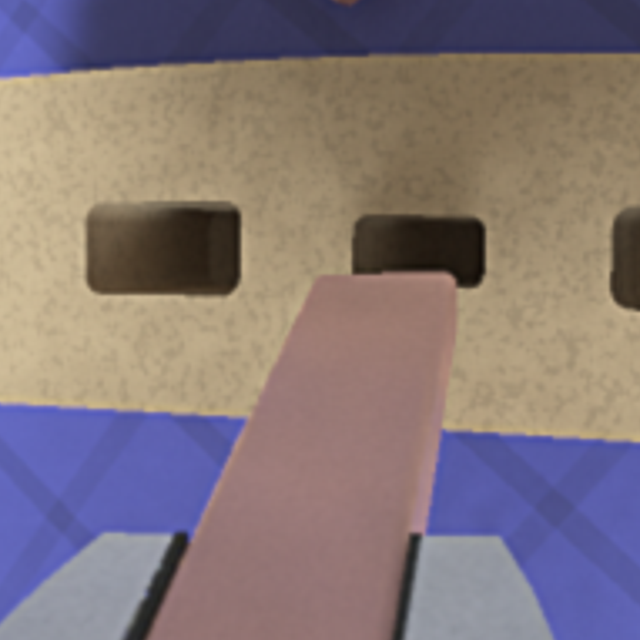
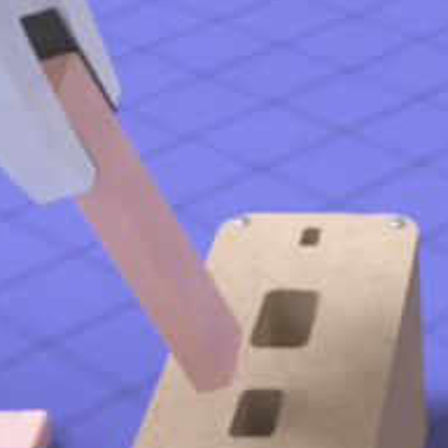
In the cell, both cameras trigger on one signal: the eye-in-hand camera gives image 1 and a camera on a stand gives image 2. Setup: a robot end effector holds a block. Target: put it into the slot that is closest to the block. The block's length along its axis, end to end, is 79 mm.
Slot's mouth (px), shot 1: (417, 251)
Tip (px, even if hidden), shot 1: (385, 305)
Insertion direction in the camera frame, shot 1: [0.20, -0.16, 0.97]
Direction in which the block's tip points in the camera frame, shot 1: [0.00, -0.47, 0.88]
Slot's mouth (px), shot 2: (257, 412)
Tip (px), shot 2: (221, 362)
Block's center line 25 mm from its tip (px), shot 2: (170, 280)
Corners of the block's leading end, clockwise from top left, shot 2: (211, 340), (241, 332), (231, 385), (200, 393)
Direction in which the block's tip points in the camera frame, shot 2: [0.35, 0.77, 0.54]
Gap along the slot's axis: 13 mm
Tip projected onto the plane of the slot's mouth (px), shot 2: (226, 411)
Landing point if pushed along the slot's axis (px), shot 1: (415, 301)
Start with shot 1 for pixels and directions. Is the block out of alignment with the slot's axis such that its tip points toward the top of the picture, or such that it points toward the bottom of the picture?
Up
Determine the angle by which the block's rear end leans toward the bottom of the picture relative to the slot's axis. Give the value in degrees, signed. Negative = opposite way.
19
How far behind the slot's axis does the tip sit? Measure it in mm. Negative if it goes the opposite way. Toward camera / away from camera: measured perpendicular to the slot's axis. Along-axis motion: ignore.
1
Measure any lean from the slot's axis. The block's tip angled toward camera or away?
away
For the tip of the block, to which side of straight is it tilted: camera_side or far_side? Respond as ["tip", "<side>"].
["tip", "far_side"]
